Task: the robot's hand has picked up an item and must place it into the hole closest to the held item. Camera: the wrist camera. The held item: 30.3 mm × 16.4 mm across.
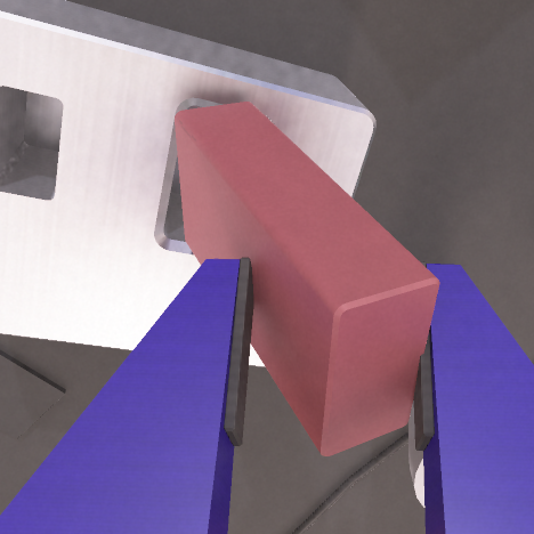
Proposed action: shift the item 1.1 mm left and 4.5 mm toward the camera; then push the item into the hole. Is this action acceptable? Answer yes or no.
No. That move goes the wrong way. Swing the item's tail end 17.1° left and 9.9° toward the camera, pivoting on its tip. Turn it 15.9° clockwise, as seen from its tail end. Move the item 1.1 mm left and 4.5 mm away from the camera. Then slide it straight in.
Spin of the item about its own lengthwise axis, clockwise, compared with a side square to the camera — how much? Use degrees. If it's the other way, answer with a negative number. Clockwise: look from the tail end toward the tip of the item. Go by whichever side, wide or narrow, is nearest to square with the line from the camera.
32.1
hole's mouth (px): (213, 185)
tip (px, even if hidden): (217, 175)
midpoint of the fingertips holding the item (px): (332, 272)
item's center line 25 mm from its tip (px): (266, 237)
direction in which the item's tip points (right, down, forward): [-0.47, -0.59, 0.66]
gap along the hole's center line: 6.6 mm
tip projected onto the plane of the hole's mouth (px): (215, 165)
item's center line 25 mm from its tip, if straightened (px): (224, 223)
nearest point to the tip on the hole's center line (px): (214, 196)
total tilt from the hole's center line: 19.7°
